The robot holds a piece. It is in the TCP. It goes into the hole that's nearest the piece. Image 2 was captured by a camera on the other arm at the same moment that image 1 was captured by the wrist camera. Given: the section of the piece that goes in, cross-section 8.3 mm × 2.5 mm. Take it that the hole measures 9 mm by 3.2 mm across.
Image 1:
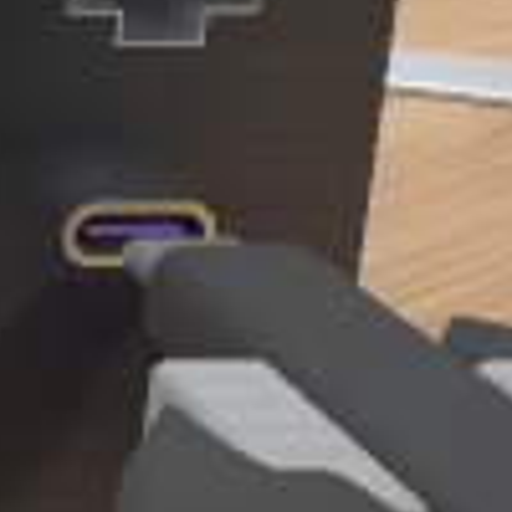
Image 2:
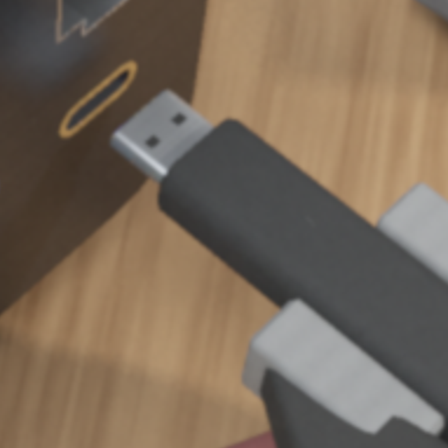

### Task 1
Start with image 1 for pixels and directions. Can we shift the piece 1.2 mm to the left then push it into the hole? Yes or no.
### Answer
Yes. It's already straight, so go ahead.
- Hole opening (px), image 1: x=139, y=234
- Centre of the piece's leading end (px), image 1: x=181, y=254
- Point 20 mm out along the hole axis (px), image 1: x=274, y=352
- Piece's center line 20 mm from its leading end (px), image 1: x=330, y=379
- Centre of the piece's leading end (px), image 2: x=138, y=116
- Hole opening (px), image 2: x=98, y=99
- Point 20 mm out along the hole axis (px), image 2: x=258, y=228
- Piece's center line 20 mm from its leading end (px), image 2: x=301, y=247
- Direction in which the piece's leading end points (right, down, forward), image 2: [-0.68, -0.58, 0.44]
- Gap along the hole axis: 4.1 mm
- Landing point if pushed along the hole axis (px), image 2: x=106, y=91
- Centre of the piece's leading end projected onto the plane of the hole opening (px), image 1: x=156, y=232
